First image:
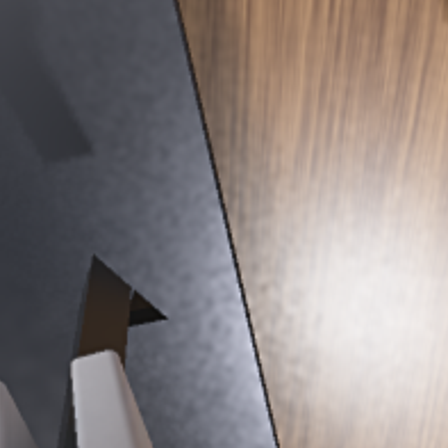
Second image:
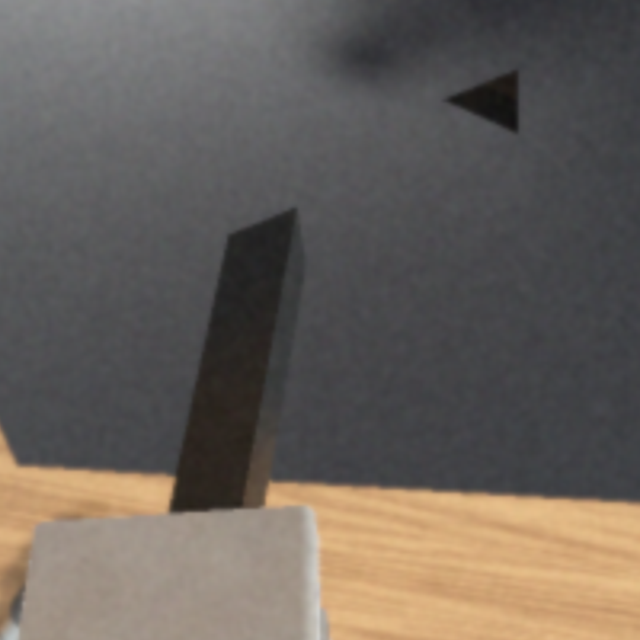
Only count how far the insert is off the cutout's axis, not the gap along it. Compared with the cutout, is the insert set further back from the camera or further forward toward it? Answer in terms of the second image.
Further back

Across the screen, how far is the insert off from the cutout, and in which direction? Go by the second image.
18 mm to the left

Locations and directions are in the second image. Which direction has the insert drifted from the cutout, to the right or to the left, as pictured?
It has drifted to the left.

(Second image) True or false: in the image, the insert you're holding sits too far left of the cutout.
True
